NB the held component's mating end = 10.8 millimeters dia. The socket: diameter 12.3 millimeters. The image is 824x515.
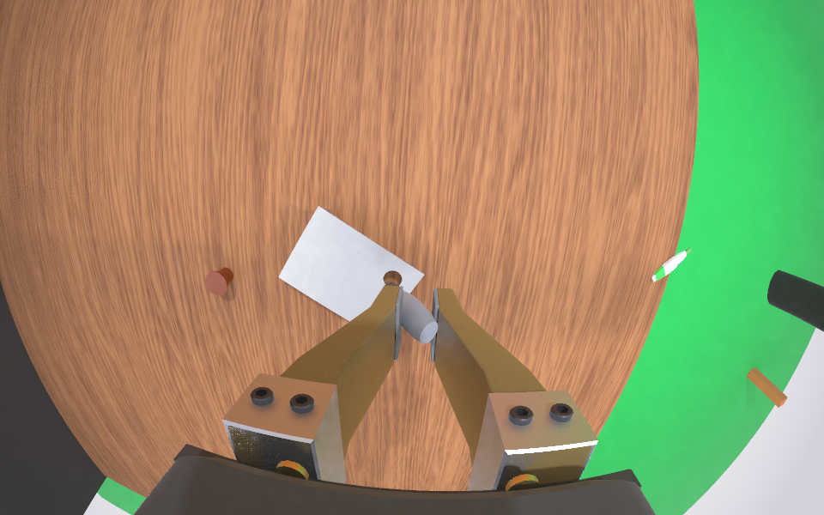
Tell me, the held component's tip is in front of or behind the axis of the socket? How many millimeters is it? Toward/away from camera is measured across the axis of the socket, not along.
5.3 mm in front
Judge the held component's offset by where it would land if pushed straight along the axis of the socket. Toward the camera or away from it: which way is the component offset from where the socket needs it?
Toward
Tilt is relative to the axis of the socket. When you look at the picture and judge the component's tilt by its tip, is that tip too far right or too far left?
The tip is too far left.
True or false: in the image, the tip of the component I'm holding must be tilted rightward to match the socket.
True
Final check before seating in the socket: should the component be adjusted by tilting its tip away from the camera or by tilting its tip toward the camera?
It should be adjusted by tilting its tip 16° toward the camera.
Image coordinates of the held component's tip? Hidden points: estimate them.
(390, 291)
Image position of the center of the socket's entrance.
(392, 279)
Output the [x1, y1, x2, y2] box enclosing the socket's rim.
[383, 270, 401, 287]
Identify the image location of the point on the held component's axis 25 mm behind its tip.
(399, 301)
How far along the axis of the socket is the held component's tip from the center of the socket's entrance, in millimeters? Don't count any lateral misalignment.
29.4 mm
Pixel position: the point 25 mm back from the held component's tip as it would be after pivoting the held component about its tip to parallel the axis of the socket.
(388, 313)
